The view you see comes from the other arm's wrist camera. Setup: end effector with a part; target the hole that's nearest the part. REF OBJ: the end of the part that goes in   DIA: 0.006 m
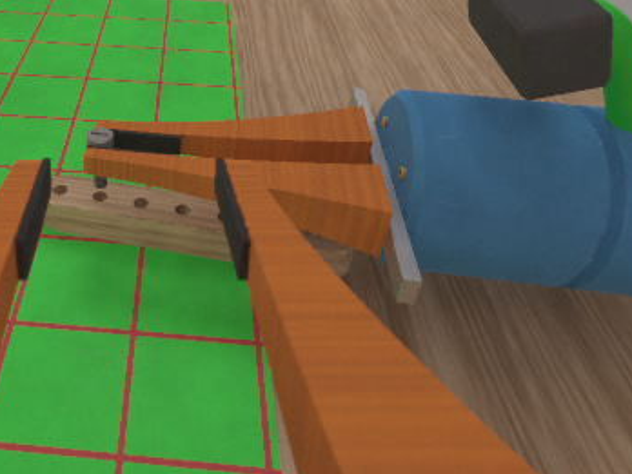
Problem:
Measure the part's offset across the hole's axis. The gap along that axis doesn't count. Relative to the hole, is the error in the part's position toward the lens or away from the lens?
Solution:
Toward the lens
